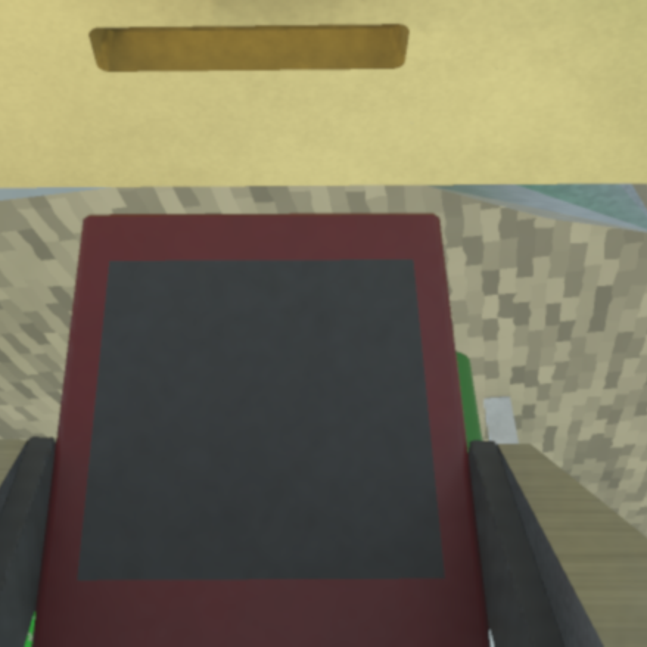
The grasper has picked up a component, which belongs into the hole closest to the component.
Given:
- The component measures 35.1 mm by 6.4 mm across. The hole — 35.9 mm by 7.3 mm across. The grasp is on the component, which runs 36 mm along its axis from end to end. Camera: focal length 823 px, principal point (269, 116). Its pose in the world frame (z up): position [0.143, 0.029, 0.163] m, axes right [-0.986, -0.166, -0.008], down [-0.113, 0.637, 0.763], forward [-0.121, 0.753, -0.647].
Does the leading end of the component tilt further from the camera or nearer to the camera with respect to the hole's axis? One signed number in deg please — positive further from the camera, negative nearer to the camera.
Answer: -10

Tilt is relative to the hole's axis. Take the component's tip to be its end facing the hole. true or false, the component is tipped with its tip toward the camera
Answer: true

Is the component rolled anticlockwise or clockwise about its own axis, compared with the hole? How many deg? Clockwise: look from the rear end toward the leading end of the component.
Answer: 1° clockwise

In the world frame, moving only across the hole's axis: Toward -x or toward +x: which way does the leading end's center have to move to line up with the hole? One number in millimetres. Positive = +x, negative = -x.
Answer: 2.3

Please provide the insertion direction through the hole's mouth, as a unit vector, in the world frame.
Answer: [0.00, 0.00, -1.00]

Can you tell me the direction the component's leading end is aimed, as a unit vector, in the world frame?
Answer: [0.04, -0.16, -0.99]

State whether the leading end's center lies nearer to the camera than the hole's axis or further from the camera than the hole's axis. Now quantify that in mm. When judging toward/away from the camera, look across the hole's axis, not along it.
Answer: 3.7 mm further

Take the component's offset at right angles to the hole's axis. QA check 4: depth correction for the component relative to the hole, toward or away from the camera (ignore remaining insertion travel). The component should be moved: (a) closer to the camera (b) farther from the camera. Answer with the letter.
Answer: a

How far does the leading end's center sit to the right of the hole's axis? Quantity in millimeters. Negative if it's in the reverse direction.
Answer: 1.8

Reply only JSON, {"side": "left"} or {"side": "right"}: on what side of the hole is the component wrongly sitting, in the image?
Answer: {"side": "right"}

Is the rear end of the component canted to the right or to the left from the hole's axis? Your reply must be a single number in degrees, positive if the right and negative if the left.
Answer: 1

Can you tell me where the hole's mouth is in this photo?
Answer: (249, 48)

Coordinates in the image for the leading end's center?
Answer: (261, 224)

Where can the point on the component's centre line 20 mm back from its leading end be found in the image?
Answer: (261, 434)

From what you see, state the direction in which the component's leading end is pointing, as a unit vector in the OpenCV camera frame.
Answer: [0.00, -0.86, 0.51]

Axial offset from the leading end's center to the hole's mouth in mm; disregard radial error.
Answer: 21.2 mm

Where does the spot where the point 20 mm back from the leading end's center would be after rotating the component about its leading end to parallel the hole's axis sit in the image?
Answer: (258, 423)

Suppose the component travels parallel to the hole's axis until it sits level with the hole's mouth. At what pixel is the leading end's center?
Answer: (264, 71)

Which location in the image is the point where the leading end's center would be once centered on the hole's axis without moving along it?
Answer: (244, 203)
